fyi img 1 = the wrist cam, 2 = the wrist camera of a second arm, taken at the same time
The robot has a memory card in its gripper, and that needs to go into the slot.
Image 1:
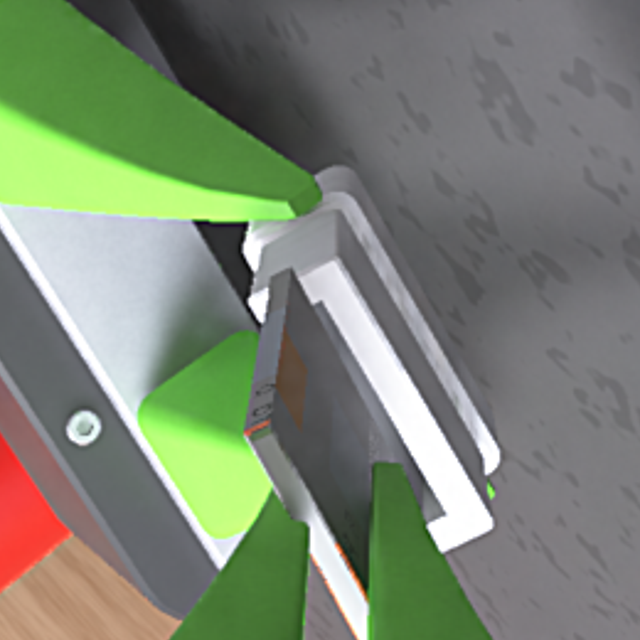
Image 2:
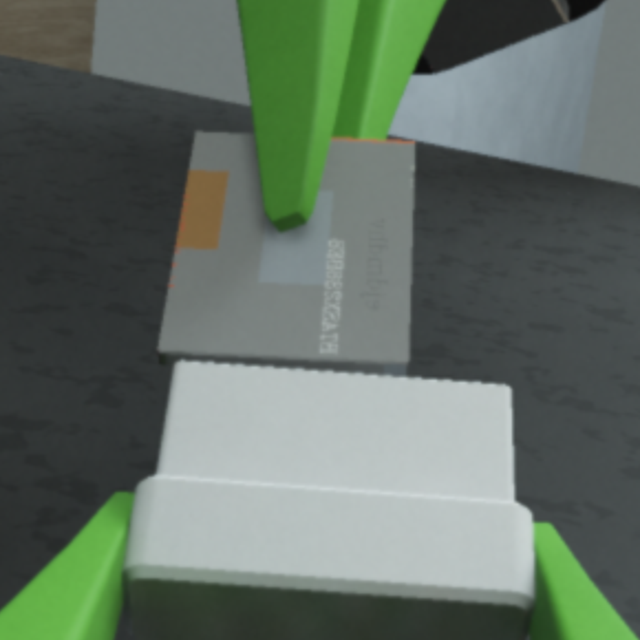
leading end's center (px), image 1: (342, 383)
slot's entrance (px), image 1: (373, 416)
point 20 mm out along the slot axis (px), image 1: (372, 521)
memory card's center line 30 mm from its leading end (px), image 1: (333, 552)
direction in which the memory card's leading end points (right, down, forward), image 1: [0.02, -0.31, 0.95]
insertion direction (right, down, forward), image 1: [0.02, -0.31, 0.95]
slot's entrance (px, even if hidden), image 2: (340, 401)
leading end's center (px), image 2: (283, 364)
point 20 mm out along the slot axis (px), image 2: (350, 250)
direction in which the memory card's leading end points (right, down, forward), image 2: [-0.05, 0.73, -0.68]
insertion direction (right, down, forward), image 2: [-0.05, 0.73, -0.68]
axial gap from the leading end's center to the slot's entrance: 3.9 mm
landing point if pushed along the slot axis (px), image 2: (279, 396)
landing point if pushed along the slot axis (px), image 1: (343, 366)
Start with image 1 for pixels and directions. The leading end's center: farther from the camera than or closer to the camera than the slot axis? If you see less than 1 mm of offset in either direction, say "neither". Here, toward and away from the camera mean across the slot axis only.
closer
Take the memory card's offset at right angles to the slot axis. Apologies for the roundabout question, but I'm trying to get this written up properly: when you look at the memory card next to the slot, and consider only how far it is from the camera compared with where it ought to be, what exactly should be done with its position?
Move it farther from the camera
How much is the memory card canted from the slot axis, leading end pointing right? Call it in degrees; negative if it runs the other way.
0
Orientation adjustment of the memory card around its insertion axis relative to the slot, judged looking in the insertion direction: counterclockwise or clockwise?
counterclockwise
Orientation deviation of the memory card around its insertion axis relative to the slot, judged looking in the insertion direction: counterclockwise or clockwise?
clockwise
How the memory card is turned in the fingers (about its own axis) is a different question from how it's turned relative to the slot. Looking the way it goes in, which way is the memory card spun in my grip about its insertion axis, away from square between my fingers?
Counterclockwise
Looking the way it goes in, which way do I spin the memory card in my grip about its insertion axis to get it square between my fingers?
Clockwise
